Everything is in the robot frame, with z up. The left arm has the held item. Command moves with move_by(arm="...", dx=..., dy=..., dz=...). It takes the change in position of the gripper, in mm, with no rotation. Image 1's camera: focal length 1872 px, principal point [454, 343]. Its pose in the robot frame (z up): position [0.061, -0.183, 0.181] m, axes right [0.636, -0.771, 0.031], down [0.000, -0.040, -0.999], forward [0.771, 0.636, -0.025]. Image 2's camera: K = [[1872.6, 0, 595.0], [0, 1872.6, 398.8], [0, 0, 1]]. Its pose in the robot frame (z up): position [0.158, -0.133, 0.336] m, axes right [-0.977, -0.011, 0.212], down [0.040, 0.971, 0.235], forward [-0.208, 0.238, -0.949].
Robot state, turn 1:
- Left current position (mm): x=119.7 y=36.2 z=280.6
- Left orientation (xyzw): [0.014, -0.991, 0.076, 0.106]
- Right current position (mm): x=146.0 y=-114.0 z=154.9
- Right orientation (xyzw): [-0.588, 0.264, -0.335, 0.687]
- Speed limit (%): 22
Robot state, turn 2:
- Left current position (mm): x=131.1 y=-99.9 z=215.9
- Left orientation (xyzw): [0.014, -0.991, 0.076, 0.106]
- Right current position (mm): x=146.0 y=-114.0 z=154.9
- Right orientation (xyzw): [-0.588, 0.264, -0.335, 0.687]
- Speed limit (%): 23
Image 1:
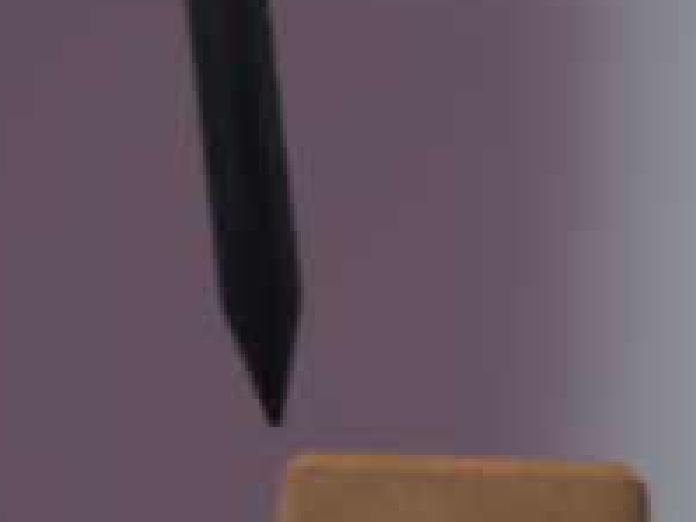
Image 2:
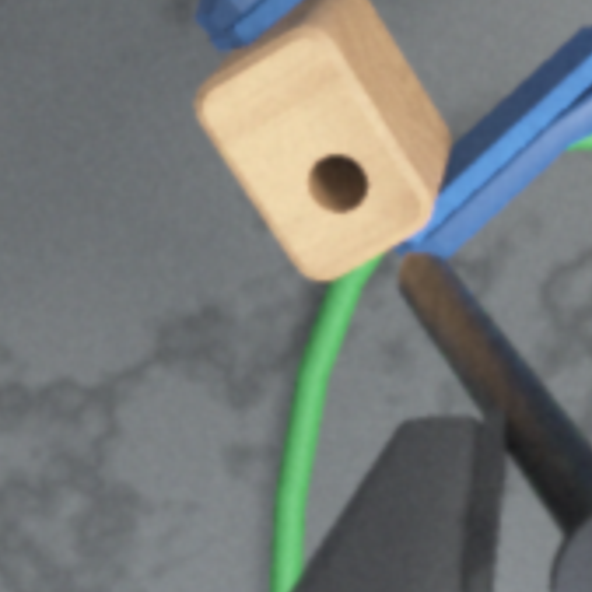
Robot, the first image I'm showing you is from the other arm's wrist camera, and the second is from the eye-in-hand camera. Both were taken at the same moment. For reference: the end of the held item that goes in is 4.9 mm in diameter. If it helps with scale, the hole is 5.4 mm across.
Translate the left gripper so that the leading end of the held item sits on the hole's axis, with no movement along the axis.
move_by(arm="left", dx=6.2, dy=-5.9, dz=-0.5)
